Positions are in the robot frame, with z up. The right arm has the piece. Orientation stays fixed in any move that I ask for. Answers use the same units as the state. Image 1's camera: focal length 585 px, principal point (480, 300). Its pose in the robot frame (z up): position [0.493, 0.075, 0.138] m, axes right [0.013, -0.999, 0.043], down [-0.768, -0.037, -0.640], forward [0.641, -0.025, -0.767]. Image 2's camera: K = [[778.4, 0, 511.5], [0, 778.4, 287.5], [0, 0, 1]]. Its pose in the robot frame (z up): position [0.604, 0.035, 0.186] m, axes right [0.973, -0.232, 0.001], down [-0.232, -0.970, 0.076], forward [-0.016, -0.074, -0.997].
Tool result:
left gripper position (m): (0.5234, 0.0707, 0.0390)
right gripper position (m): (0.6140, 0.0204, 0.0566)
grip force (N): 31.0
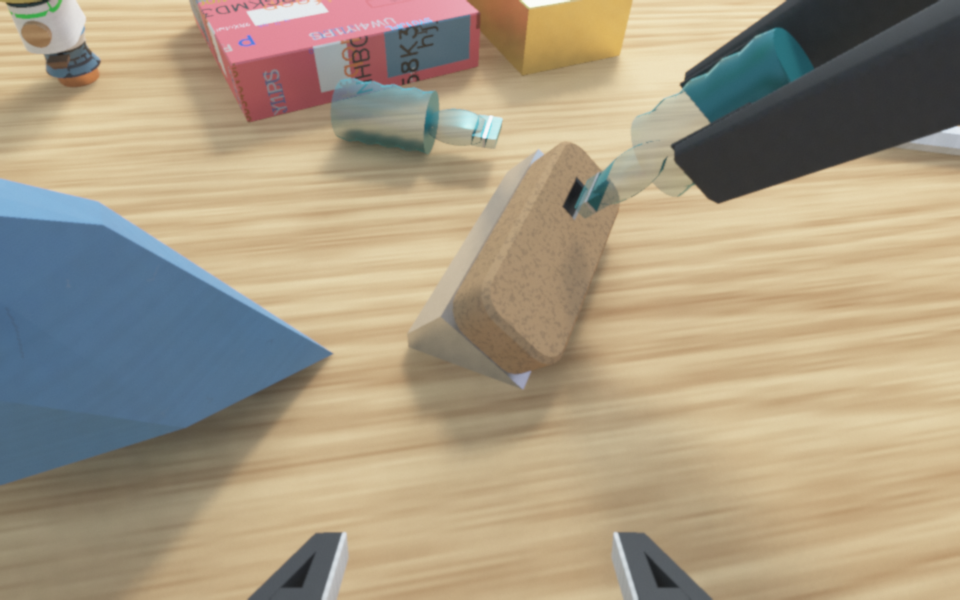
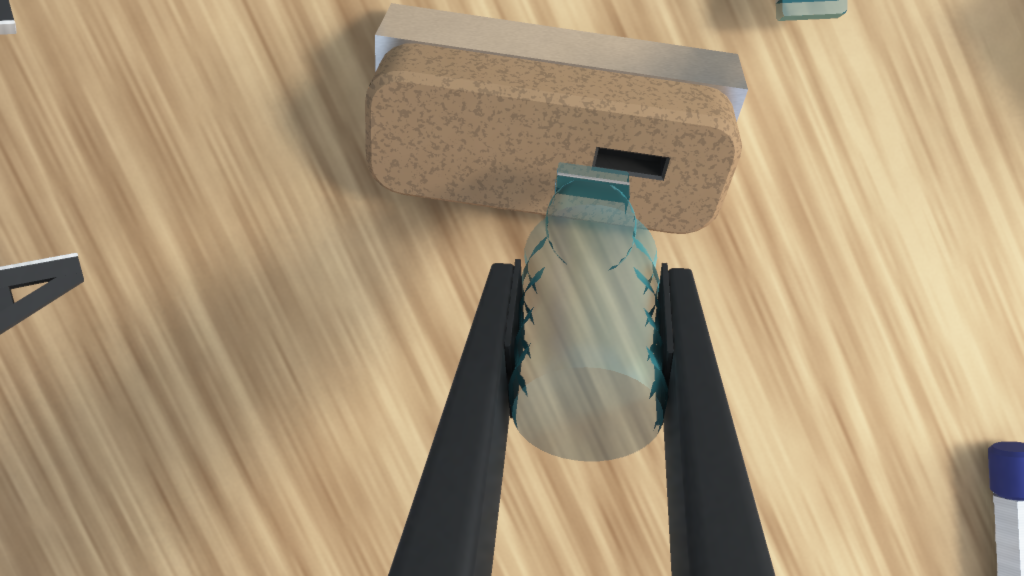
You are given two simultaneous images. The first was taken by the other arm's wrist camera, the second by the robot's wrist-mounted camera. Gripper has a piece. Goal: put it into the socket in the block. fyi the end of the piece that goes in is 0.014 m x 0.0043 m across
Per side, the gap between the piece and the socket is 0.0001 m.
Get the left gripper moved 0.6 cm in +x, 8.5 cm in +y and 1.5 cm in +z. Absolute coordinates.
(0.5294, 0.1557, 0.0540)
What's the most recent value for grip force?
31.0 N
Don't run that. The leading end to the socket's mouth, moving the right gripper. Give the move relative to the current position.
(0.0092, 0.0007, -0.0074)
